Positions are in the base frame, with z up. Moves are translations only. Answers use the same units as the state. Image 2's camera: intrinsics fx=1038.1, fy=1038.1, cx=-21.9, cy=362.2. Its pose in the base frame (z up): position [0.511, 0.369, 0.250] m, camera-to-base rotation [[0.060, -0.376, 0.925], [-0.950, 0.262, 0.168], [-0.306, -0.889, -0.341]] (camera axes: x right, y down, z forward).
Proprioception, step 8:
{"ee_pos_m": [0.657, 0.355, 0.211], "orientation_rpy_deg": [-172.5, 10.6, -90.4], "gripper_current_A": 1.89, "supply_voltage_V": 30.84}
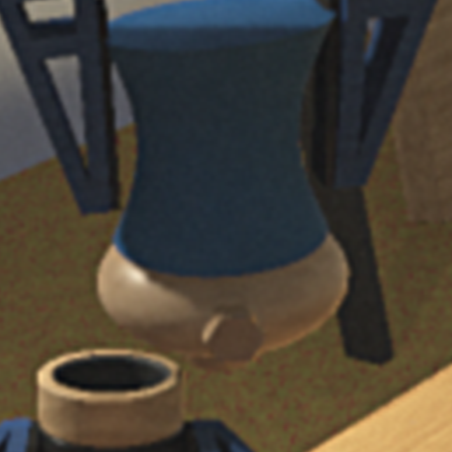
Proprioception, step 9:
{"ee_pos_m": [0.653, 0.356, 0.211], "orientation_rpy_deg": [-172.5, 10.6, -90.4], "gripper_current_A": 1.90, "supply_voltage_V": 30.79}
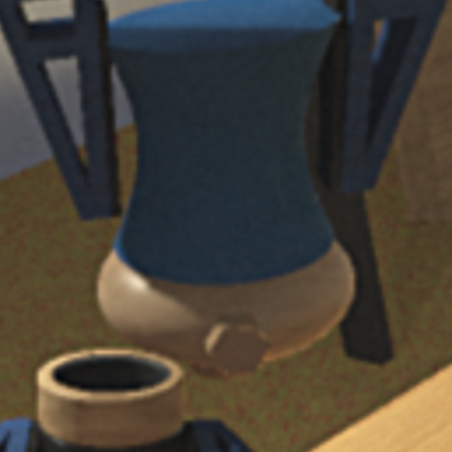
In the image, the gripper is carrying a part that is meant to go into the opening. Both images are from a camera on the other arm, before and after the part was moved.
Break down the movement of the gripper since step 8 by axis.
[-0.004, 0.001, 0.000]
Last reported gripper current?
1.90 A
